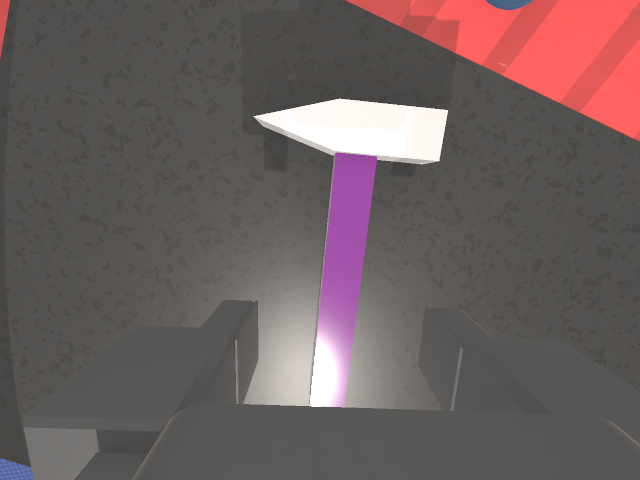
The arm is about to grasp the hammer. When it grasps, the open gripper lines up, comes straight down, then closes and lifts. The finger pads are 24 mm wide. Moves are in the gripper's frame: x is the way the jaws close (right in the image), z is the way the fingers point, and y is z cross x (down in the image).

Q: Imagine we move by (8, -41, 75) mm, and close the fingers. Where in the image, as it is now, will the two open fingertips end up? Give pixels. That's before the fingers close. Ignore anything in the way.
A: (297, 204) and (397, 208)

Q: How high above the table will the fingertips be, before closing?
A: 10 mm

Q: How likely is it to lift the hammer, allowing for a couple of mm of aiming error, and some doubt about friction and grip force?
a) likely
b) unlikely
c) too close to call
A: a

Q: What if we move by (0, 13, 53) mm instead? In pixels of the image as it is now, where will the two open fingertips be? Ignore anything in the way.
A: (278, 303) and (384, 307)

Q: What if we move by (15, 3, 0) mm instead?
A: (300, 339) and (461, 344)

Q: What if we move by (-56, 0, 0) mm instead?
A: (103, 325) and (268, 331)

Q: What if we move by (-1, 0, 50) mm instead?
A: (276, 282) and (387, 287)
